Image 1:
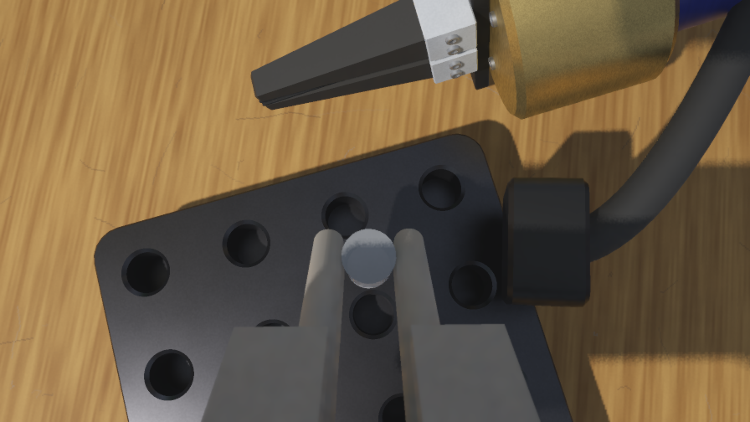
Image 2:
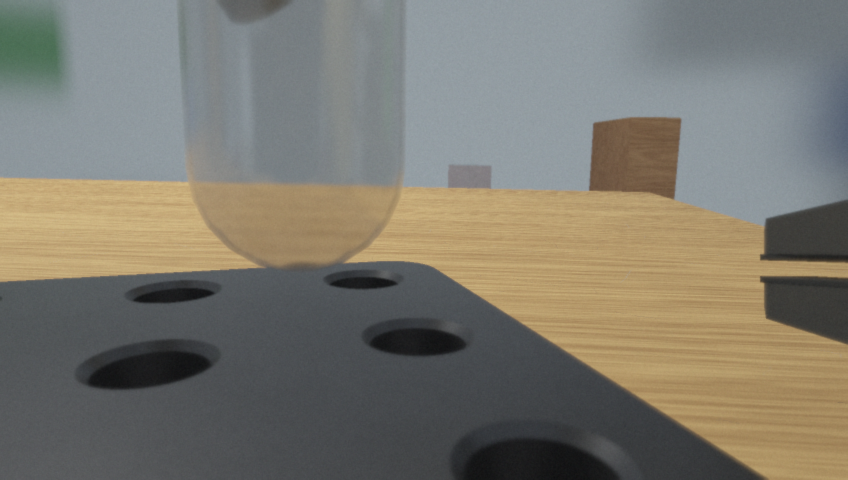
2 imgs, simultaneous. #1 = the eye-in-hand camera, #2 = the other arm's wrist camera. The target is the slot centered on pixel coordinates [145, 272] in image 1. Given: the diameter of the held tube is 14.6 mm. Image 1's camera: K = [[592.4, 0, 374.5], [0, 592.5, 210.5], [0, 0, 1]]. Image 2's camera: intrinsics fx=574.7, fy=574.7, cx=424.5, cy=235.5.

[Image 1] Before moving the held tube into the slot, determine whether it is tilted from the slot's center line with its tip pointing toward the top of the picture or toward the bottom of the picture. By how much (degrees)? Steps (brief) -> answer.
Tip at [368, 267]
30 mm back along its center line: [368, 259]
If it were straight, that would be at [368, 259]
The difference has a component of 0.0 px toward the top of the picture
At about 3.52 px/mm, that's 0.0 / 3.52 = 0.0 mm
Its tail end leans asin(0.0 / 30) = 0° that way
Final answer: 0 degrees
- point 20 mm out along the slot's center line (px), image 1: [123, 268]
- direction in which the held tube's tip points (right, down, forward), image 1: [-0.01, 0.17, 0.99]
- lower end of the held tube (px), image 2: [301, 267]
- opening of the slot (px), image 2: [363, 278]
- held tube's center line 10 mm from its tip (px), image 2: [298, 125]
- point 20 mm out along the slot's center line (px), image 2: [363, 187]
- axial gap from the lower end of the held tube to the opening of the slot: 21.1 mm
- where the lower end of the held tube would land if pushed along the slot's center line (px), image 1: [368, 271]
